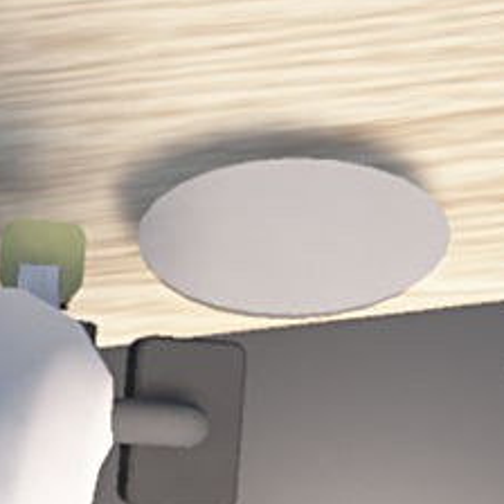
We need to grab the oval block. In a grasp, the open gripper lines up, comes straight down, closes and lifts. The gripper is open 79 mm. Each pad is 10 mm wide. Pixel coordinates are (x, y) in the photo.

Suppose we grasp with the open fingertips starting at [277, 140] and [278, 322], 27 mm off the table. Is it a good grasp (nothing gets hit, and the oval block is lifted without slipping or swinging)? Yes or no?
Yes
